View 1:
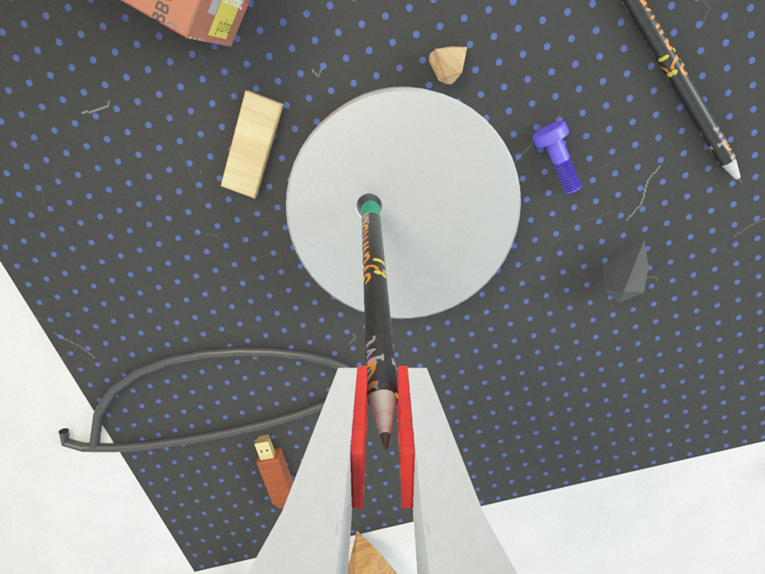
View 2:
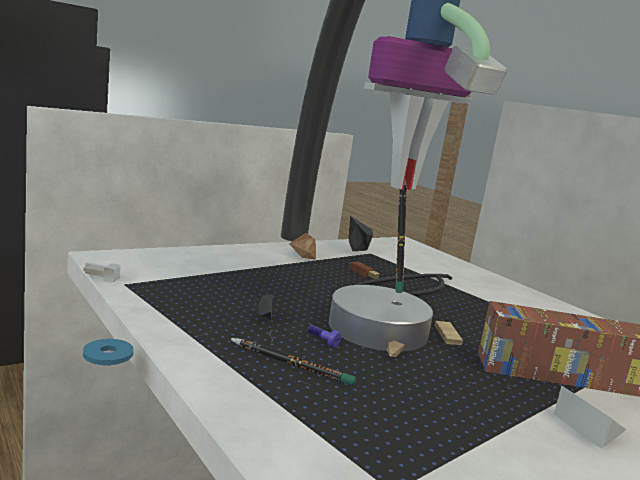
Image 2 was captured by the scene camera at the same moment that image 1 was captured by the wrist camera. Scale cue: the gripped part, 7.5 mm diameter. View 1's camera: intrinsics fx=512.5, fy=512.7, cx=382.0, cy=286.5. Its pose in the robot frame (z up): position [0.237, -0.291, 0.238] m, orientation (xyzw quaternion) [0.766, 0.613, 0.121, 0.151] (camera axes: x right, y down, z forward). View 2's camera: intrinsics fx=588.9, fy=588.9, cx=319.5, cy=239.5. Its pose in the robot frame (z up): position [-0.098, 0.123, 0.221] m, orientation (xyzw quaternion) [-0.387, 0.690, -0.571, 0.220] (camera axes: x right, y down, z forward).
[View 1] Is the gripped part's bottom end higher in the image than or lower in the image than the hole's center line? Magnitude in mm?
higher, 2.3 mm

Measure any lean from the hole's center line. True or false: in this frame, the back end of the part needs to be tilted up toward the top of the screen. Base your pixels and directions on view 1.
True

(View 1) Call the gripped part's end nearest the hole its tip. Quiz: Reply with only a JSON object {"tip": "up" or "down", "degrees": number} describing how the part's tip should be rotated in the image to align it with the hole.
{"tip": "down", "degrees": 10}

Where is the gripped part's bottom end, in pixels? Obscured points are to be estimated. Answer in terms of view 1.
[370, 208]

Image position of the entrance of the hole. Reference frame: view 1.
[369, 206]

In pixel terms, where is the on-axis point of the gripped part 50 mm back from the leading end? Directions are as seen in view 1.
[374, 270]

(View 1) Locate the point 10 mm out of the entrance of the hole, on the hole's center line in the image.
[368, 212]

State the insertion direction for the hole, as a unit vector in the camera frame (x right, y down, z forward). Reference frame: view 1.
[0.00, -0.38, 0.92]

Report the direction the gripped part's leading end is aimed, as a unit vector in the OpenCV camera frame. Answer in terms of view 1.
[-0.05, -0.54, 0.84]

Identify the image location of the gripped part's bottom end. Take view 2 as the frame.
[399, 292]

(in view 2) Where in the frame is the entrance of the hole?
[396, 303]

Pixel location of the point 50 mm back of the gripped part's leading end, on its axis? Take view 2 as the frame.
[401, 243]

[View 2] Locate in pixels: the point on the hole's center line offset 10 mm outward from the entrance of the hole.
[398, 293]

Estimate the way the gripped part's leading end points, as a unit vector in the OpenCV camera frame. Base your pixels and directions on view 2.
[-0.02, 0.99, 0.11]

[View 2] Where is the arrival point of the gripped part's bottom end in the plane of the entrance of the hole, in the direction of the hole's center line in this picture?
[397, 303]

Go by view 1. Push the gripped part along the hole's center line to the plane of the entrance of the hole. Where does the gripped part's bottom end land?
[371, 201]

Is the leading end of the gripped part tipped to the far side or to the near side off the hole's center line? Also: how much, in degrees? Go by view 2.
near side, 7°

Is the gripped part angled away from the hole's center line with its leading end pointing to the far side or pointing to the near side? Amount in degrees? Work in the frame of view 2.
near side, 7°
